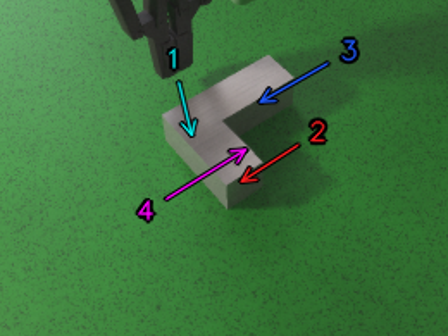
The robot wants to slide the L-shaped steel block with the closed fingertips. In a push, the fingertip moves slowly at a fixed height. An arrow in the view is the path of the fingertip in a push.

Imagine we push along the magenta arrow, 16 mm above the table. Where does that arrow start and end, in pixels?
From [166, 199] to [245, 149]

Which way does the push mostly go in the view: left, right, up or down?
right

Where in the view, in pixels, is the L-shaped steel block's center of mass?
[228, 126]

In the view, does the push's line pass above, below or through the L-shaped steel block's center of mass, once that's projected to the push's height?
Below it

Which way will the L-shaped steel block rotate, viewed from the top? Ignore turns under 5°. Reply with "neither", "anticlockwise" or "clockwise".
anticlockwise
